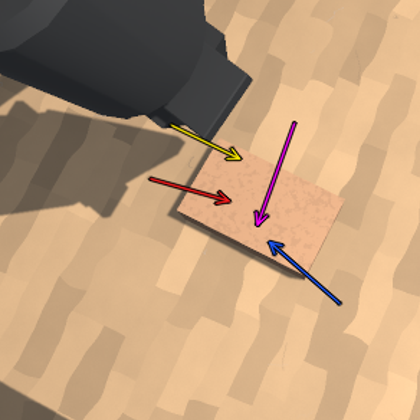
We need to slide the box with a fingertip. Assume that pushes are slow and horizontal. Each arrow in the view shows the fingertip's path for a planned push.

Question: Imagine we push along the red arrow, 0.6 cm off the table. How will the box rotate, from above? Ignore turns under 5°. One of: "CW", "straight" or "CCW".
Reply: straight
